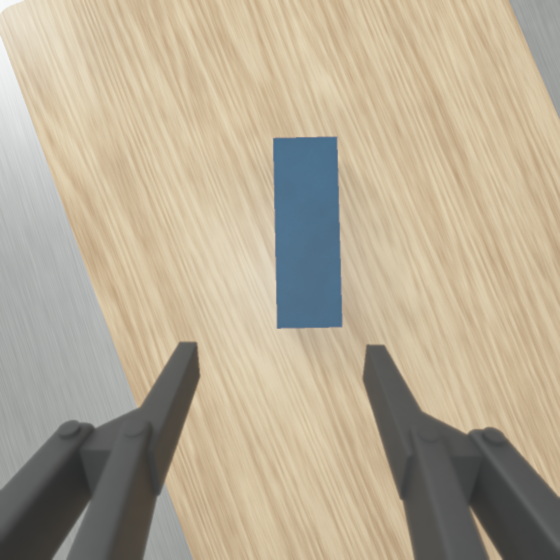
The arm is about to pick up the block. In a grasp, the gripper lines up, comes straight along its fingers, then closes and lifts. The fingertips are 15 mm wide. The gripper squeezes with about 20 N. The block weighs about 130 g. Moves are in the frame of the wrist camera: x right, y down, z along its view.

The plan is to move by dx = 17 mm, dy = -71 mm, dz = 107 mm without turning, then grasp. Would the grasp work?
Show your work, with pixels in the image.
Open fingertips: (262, 211) and (352, 212)
Their height above the table: 26 mm
Way in: clear.
The fingers overlap it by 6 mm from their tips.
Width at the pads: 41 mm
Once gripped, the pads press on it head-on.
Weight: about 130 g
Center of mass: (305, 235)
The pads can hold that.
Answer: Yes.
